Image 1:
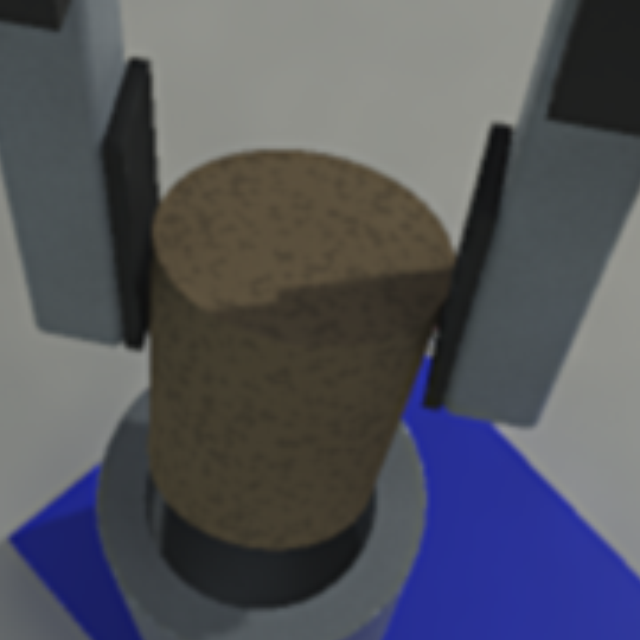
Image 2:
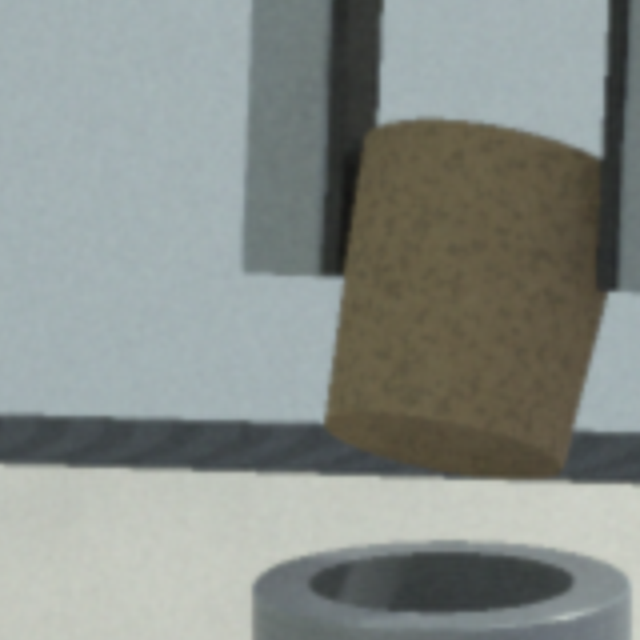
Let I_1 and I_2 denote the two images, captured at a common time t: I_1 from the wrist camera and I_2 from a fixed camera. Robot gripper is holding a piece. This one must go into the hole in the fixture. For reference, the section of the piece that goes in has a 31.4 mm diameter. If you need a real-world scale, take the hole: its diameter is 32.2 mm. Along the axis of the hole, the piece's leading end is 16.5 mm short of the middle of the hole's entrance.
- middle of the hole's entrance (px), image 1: [260, 496]
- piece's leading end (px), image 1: [262, 459]
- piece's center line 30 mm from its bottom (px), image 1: [297, 280]
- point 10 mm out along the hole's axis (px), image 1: [260, 475]
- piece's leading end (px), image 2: [443, 447]
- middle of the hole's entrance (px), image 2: [441, 581]
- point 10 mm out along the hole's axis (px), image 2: [441, 500]
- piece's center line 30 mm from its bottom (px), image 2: [490, 210]
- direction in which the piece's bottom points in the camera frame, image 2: [-0.19, 0.96, -0.20]
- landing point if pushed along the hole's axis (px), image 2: [444, 581]
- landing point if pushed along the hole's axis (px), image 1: [262, 495]

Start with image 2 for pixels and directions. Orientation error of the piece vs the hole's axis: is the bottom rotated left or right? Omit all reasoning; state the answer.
left

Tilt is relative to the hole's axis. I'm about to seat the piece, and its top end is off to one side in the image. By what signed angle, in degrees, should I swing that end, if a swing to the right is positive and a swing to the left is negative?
-11°

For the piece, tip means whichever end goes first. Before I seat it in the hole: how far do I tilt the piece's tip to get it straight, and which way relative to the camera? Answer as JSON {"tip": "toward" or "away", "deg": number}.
{"tip": "away", "deg": 23}

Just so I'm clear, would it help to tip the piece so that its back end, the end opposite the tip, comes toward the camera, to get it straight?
Yes

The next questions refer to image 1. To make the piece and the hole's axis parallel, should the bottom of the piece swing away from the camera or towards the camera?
away

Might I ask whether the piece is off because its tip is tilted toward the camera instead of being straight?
Yes
